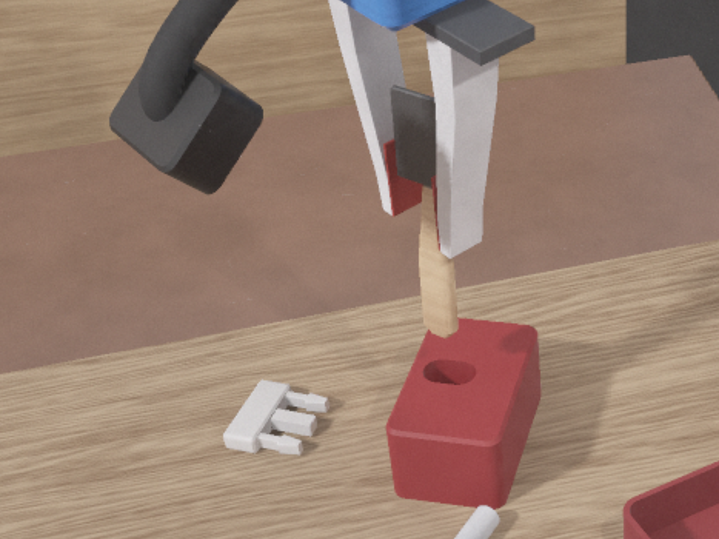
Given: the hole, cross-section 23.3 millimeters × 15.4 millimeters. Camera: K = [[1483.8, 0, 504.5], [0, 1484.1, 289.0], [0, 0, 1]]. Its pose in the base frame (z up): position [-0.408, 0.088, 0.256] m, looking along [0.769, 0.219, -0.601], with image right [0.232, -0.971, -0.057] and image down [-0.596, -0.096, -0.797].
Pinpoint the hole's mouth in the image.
[449, 371]
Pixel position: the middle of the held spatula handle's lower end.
[441, 332]
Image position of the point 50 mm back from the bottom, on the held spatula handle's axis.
[434, 233]
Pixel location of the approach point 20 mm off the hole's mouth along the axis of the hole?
[445, 335]
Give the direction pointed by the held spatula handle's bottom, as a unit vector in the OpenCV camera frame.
[0.03, 0.80, 0.60]
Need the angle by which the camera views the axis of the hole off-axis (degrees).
50°
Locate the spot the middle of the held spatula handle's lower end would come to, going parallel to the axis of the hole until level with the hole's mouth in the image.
[446, 380]
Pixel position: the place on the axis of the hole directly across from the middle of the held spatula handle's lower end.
[444, 324]
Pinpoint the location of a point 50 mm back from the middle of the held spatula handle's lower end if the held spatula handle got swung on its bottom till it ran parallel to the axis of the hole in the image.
[430, 233]
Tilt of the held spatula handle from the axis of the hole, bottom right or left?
Left
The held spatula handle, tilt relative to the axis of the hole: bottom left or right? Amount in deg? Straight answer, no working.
Left, 2°
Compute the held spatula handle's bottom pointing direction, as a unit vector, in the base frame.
[0.00, 0.03, -1.00]
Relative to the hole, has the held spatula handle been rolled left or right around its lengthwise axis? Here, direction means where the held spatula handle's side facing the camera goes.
Left
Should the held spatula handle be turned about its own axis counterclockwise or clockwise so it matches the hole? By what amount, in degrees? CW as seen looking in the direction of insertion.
Counterclockwise, 20°
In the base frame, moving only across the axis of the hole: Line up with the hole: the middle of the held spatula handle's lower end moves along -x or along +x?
+x
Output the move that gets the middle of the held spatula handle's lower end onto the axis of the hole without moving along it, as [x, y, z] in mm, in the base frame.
[5.4, 0.1, 0.0]
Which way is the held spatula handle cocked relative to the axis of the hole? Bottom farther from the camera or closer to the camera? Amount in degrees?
0°
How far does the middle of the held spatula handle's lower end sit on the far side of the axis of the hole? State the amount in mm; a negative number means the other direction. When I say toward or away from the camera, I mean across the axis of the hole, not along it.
-5.1
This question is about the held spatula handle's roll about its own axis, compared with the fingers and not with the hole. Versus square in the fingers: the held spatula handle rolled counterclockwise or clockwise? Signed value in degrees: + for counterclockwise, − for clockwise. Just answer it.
17
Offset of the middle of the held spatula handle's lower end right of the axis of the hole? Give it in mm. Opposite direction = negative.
-1.7
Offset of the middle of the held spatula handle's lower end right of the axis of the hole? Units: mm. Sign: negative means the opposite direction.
-1.7
